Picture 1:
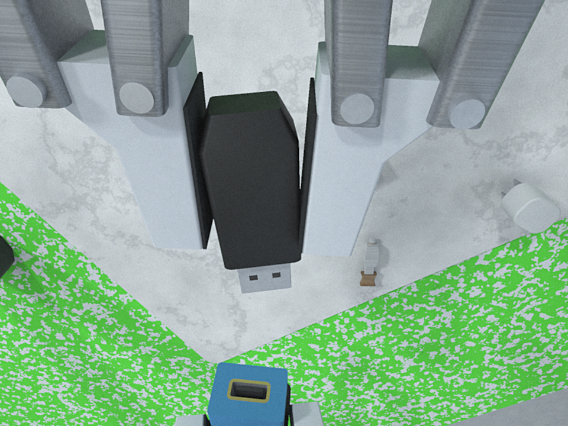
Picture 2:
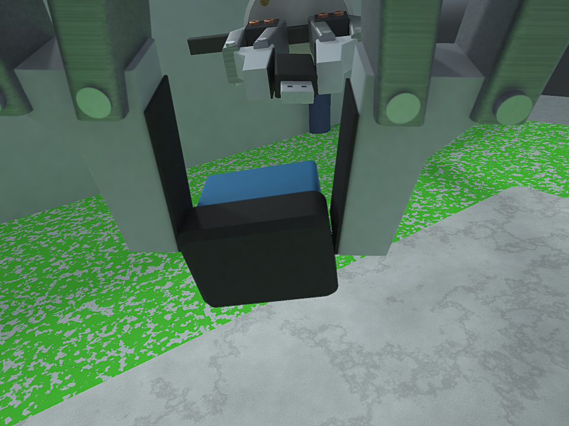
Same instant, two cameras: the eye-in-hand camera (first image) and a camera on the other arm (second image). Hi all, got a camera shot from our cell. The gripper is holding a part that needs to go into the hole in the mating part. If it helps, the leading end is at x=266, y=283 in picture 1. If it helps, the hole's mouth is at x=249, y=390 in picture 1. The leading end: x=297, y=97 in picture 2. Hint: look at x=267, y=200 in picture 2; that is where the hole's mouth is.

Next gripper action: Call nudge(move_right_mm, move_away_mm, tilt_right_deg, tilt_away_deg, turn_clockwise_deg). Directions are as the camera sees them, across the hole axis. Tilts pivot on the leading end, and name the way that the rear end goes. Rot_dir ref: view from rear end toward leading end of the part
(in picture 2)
nudge(-6.9, 2.2, 3, -1, 12)

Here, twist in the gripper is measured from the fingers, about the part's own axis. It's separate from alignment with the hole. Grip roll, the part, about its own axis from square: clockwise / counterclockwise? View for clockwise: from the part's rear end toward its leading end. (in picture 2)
Counterclockwise
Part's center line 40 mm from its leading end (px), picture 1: x=249, y=143
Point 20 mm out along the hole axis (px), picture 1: x=246, y=363
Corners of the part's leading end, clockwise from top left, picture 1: x=241, y=279, x=289, y=273, x=291, y=288, x=241, y=294
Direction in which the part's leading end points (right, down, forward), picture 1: [0.04, 0.74, 0.67]
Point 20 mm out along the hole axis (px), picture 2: x=272, y=160
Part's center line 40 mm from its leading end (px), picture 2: x=292, y=65
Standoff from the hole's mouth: 63.4 mm
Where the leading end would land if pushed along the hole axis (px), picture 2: x=296, y=195
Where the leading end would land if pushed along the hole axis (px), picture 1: x=269, y=394

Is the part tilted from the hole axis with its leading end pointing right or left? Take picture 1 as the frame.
Right

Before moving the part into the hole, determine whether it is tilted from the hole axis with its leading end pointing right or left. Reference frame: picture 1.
Right
